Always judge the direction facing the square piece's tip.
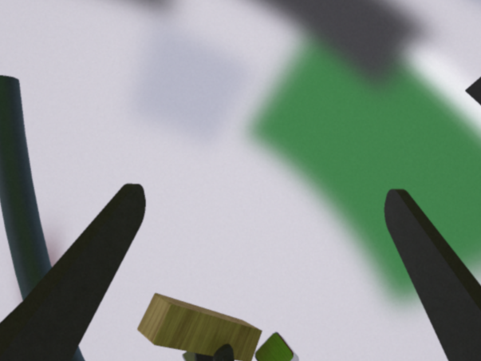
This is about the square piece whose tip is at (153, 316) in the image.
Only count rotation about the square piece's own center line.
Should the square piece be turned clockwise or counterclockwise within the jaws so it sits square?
clockwise
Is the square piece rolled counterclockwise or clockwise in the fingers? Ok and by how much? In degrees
21° counterclockwise
